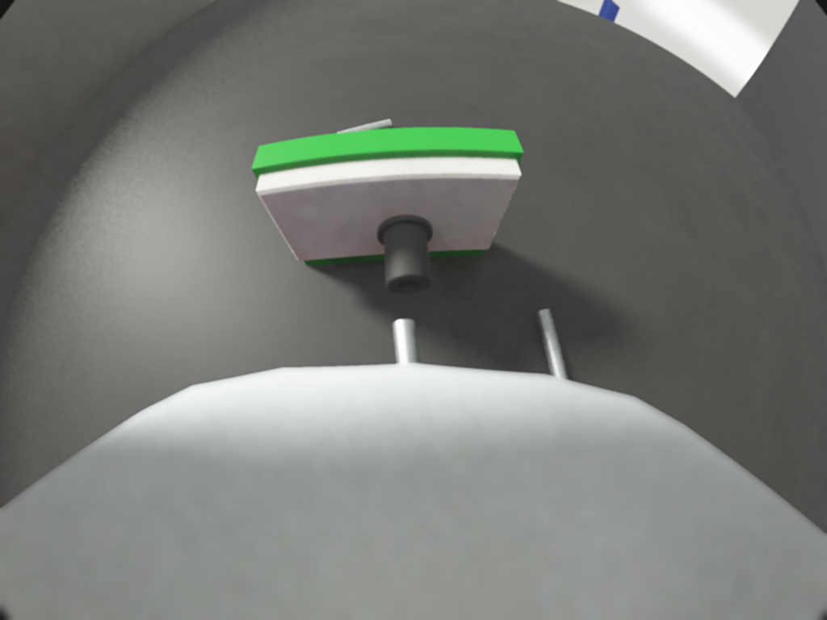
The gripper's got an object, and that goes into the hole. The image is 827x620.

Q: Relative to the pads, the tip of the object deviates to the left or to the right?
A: Left
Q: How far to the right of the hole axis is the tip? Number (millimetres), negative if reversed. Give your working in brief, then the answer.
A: Tip at (403, 323), hole at (408, 285)
Gap along the axis ≈ 10.9 mm
Pushed straight in, it lands at (401, 286)
Its miss has a component of 7.5 px to the left
Scale that way ≈ 3.57 px/mm
Offset = 7.5 / 3.57 = 2.1 mm
Final answer: -2.1
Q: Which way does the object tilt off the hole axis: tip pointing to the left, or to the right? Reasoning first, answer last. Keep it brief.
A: Tip at (403, 323)
10 mm back along its center line: (408, 359)
If it were straight, that would be at (406, 360)
The difference has a component of 1.6 px to the right
At about 3.86 px/mm, that's 1.6 / 3.86 = 0.4 mm
Its tail end leans asin(0.4 / 10) = 2° that way, so its tip points to the left
Final answer: Left
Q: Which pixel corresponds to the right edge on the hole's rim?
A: (420, 284)
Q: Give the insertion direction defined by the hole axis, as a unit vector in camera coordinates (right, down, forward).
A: [-0.08, -0.94, 0.33]
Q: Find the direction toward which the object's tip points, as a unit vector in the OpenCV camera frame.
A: [-0.12, -0.92, 0.37]
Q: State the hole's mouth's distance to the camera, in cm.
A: 8.8 cm
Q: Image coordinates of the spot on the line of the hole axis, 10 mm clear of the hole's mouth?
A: (411, 319)
